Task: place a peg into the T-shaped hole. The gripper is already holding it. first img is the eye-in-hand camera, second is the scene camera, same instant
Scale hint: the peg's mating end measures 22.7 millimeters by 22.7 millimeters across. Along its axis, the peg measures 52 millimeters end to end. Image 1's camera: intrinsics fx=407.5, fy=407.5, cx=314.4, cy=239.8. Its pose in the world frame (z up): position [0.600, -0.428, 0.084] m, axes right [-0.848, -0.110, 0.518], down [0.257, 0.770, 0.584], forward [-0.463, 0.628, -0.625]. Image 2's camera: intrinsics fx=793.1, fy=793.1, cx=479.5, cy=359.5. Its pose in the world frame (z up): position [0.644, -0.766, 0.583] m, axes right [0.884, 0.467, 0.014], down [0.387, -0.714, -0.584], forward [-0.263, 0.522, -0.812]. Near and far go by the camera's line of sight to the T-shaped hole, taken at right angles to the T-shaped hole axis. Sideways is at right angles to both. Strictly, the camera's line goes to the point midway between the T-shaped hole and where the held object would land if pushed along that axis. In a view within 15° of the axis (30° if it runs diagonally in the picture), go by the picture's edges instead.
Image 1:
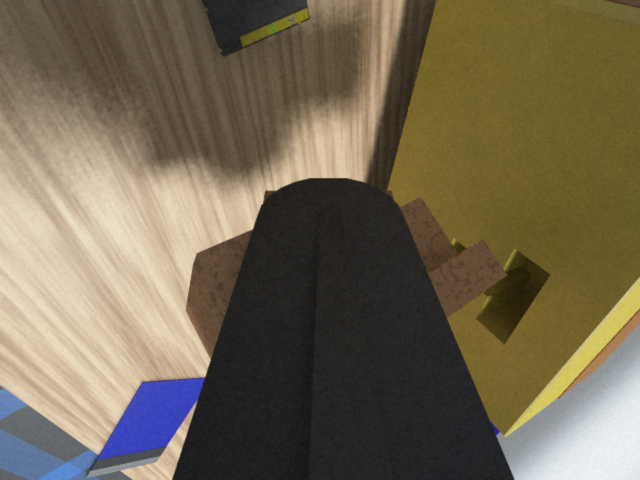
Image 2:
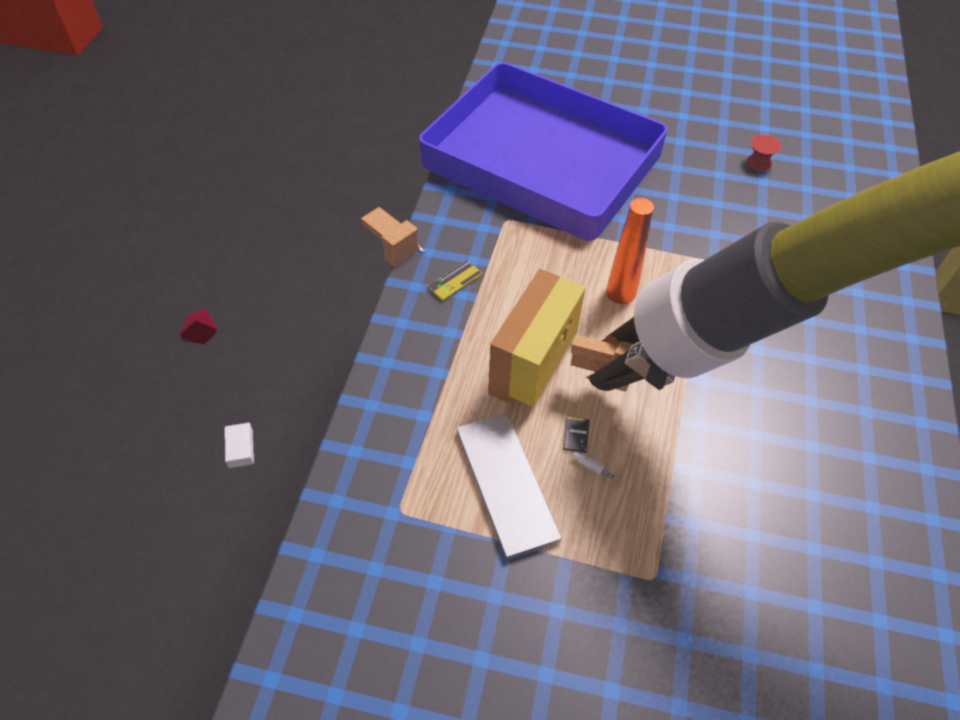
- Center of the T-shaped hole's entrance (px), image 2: (565, 334)
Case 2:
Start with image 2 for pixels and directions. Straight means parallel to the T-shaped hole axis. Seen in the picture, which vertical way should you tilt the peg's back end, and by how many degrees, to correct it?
Down, 8°
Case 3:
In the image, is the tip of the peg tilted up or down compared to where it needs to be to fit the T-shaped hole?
down
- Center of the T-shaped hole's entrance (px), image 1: (484, 278)
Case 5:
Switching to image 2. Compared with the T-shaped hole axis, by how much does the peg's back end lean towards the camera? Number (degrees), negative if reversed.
1
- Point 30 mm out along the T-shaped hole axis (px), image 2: (598, 347)
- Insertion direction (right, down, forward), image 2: [-0.88, -0.39, 0.26]
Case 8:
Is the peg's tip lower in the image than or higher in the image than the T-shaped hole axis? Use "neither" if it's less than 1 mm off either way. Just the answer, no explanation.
Lower
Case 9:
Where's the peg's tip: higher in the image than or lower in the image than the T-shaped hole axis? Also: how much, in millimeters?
Lower, 11 mm
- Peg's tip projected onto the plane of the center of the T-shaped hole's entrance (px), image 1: (476, 232)
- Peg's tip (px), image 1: (440, 245)
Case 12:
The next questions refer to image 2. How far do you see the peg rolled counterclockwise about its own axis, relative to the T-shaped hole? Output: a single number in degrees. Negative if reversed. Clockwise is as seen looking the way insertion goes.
-30
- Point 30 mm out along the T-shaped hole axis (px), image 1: (389, 322)
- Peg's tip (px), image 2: (573, 352)
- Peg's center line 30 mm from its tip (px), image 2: (607, 361)
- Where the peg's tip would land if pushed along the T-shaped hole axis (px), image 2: (560, 346)
